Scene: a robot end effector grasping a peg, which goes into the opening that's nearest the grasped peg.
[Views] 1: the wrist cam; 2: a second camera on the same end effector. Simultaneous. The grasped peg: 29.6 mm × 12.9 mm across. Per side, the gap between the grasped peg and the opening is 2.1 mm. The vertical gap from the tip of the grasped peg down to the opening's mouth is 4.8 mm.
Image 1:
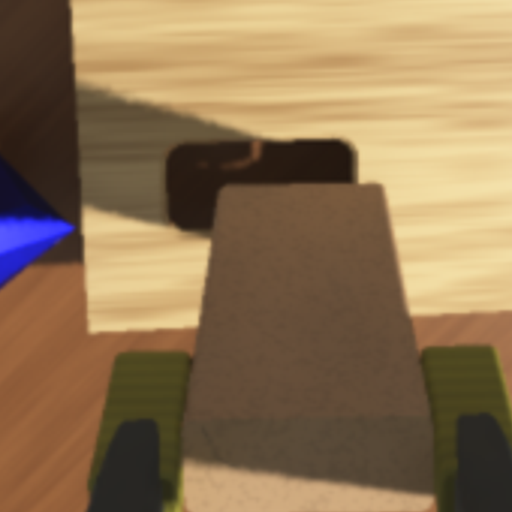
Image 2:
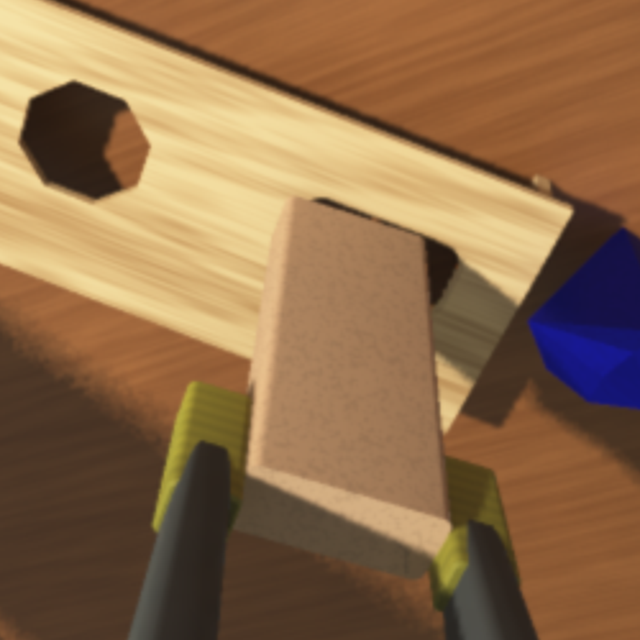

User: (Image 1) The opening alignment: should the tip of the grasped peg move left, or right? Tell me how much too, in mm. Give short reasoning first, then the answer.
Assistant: Tip at (302, 218), opening at (260, 187)
Gap along the axis ≈ 4.8 mm
Pushed straight in, it lands at (299, 207)
Its miss has a component of 34.4 px right
Scale that way ≈ 5.54 px/mm
Offset = 34.4 / 5.54 = 6.2 mm
Answer: 6.2 mm left

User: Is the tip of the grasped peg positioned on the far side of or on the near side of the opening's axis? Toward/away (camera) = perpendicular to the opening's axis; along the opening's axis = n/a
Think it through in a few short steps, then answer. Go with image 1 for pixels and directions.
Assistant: Image 1: tip at (302, 218), opening at (260, 187)
Image 2: tip at (347, 241), opening at (374, 257)
Let g be the gap along the axis, d the offset away from image 1's camera, and s the offset to the right in image 1
s ≈ 6.2 mm
In image 1 it looks 6.7 mm out along the axis: 0.38 g + 0.92 d - 0.03 s = 6.7
In image 2 it looks -2.3 mm out along the axis: 0.54 g - 0.84 d - 0.05 s = -2.3
Solving: g = 4.8 mm, d = 5.5 mm
Answer: far side

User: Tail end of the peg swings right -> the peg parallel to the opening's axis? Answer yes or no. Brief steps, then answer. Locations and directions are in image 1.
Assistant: Tip at (302, 218)
50 mm back along its center line: (305, 368)
If it were straight, that would be at (340, 366)
The difference has a component of 33.9 px left
At about 7.35 px/mm, that's 33.9 / 7.35 = 4.6 mm
Its tail end leans asin(4.6 / 50) = 5° that way, so its tip points right
Answer: yes
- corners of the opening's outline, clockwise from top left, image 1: (164, 146), (353, 138), (353, 227), (167, 235)
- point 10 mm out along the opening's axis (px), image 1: (264, 209)
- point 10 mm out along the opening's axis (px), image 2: (370, 284)
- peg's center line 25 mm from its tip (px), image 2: (345, 317)
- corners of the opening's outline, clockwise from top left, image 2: (313, 195), (465, 255), (433, 317), (285, 259)
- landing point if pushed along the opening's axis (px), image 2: (350, 229)
